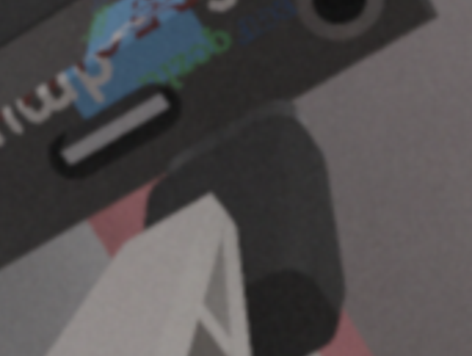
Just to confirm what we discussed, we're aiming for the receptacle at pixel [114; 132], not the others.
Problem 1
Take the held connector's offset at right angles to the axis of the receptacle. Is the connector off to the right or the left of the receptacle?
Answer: It's off to the right.
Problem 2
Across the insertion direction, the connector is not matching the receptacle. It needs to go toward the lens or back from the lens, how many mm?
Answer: Back from the lens, 2.5 mm.
